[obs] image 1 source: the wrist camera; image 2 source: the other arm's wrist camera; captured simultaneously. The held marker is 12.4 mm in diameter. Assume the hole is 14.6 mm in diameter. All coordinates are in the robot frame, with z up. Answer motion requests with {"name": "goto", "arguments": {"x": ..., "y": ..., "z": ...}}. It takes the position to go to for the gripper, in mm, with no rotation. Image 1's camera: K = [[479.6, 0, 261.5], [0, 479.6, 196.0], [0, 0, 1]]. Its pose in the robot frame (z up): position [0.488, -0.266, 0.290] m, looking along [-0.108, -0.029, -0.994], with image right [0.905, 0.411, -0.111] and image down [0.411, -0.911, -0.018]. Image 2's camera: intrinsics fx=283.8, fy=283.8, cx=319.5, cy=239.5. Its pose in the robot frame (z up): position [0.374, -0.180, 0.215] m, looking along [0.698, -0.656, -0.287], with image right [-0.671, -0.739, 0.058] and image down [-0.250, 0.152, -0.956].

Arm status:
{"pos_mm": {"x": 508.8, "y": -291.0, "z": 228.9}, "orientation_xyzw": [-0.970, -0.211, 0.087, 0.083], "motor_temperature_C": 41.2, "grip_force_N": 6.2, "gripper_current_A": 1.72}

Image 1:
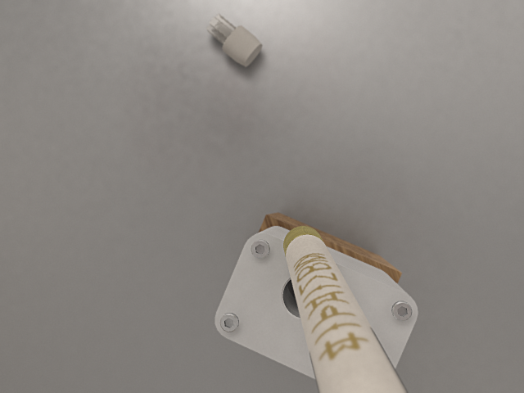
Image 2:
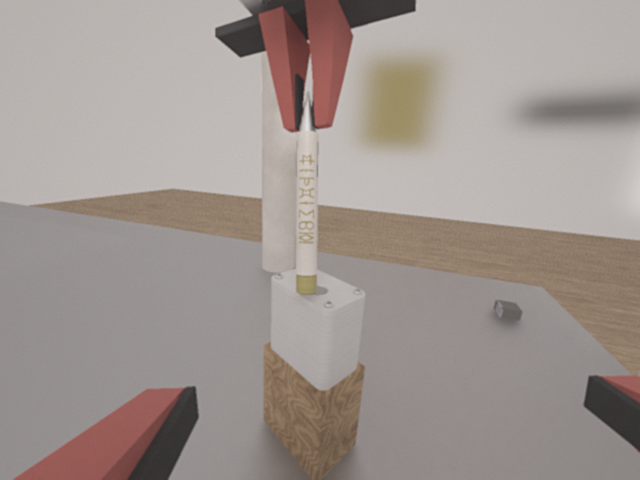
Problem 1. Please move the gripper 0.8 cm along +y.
{"name": "goto", "arguments": {"x": 508.8, "y": -283.0, "z": 228.9}}
